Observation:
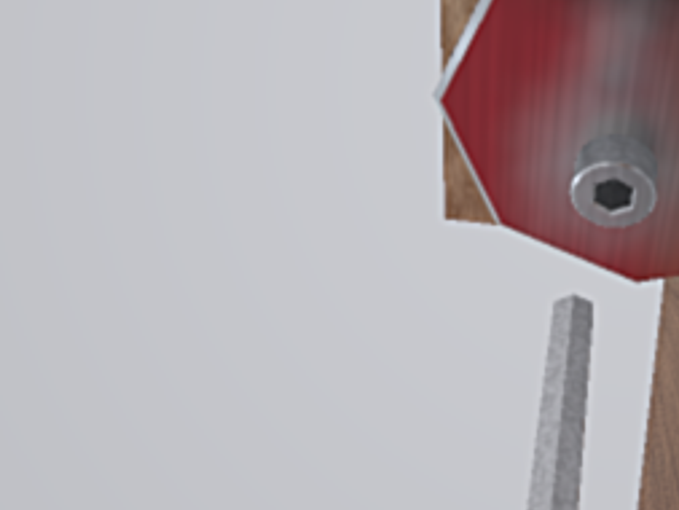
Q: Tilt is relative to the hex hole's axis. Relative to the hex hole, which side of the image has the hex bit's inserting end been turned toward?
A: Left
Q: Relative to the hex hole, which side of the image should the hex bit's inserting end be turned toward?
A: Right
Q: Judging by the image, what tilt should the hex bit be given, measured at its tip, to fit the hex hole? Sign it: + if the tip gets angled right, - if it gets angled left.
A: 2°
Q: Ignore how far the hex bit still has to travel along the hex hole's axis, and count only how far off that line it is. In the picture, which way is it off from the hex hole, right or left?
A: left
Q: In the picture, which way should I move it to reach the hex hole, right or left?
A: right
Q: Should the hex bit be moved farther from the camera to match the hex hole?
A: No
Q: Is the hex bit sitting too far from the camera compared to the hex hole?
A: Yes
